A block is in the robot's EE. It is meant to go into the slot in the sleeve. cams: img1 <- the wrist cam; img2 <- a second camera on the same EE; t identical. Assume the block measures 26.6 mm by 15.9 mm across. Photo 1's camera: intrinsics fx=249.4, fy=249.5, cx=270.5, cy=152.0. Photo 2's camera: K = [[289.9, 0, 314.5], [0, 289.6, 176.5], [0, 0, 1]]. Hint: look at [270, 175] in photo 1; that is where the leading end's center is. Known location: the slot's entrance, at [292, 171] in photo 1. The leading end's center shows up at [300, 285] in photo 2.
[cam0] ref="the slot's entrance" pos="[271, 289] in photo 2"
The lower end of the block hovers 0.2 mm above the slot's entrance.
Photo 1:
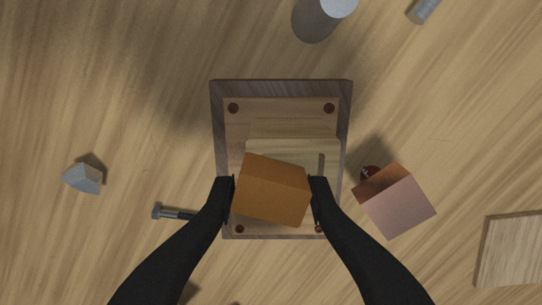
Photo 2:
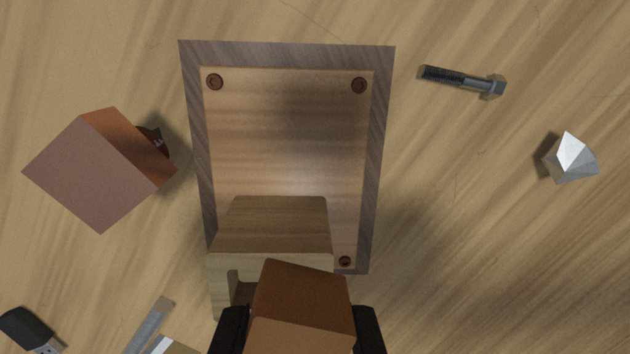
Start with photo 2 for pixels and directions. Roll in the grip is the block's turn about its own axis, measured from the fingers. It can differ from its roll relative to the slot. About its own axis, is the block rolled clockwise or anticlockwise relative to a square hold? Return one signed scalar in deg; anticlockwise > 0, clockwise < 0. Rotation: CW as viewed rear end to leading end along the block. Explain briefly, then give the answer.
Across its leading end, its midline runs from [259, 276] to [338, 294]
Square in the fingers, that would run from [258, 285] to [341, 285]
So it's rolled about 16° clockwise
Answer: -16
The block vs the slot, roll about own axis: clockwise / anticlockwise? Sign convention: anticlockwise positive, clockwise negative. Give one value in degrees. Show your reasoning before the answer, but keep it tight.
Across its leading end, its midline runs from [259, 276] to [338, 294]
Matched to the slot, that would run from [258, 285] to [341, 285]
So it's rolled about 16° clockwise
Answer: -16
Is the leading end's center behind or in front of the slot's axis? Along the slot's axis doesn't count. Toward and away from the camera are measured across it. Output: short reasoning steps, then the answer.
Photo 2: leading end at [300, 285], slot at [271, 289]
Photo 1: leading end at [270, 175], slot at [292, 171]
Let g be the gap along the axis, d the offset away from photo 2's camera, and s the offset to the right in photo 2
s ≈ 9.2 mm
In photo 2 it looks -2.3 mm out along the axis: 0.7 g + 0.72 d - 0.05 s = -2.3
In photo 1 it looks 0.2 mm out along the axis: 0.43 g - 0.87 d - 0.25 s = 0.2
Solving: g = 0.2 mm, d = -2.8 mm
Answer: in front
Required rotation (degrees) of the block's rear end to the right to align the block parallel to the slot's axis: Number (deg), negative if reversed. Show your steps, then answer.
Leading end at [300, 285]
20 mm back along its center line: [298, 341]
If it were straight, that would be at [298, 341]
The difference has a component of 0.0 px to the left
At about 3.84 px/mm, that's 0.0 / 3.84 = 0.0 mm
Its rear end leans asin(0.0 / 20) = 0° that way
Answer: 0
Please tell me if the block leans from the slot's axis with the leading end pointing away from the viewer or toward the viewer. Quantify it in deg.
0°
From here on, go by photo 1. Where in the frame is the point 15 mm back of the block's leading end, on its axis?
[270, 192]
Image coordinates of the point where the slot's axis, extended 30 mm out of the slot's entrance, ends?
[299, 210]
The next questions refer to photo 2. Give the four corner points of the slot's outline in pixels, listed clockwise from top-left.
[226, 269], [313, 269], [312, 308], [230, 309]
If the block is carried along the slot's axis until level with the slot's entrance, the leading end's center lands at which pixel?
[300, 285]
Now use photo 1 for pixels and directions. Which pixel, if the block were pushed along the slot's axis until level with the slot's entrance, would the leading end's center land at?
[270, 175]
